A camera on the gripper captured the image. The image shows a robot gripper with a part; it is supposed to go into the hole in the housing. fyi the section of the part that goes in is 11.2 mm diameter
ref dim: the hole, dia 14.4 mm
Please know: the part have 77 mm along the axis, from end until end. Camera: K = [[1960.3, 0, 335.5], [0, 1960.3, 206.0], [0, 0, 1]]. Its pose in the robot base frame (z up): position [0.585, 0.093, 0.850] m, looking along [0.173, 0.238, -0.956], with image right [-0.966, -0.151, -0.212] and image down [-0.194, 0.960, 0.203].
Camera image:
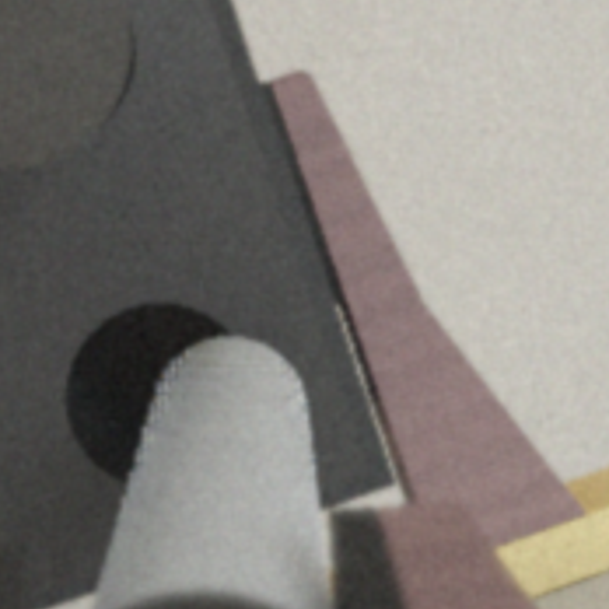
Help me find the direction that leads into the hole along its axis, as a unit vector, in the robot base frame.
[0.29, 0.19, -0.94]
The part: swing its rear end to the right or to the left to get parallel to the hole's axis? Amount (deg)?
4 deg right
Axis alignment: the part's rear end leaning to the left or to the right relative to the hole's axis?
left
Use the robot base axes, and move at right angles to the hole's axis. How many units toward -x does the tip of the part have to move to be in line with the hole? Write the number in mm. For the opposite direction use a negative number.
-5
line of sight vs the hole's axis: 9 deg
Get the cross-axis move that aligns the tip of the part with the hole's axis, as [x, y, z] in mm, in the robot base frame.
[4.7, 0.6, 1.6]
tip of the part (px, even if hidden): [230, 410]
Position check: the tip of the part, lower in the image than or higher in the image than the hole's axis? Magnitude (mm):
0 mm
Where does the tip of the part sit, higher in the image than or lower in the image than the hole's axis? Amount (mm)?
0 mm
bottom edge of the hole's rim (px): [160, 488]
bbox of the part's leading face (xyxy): [161, 343, 298, 477]
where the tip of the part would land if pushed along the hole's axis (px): [225, 396]
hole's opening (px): [159, 396]
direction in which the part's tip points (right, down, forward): [-0.04, -0.08, 1.00]
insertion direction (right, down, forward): [-0.11, -0.07, 0.99]
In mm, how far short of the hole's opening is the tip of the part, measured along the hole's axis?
Can't tell exactly when looking along the axis: roughly 0 to 11 mm. A look from the side would help.
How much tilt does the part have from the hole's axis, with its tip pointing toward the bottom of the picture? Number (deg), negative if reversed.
-1
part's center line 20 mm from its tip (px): [225, 470]
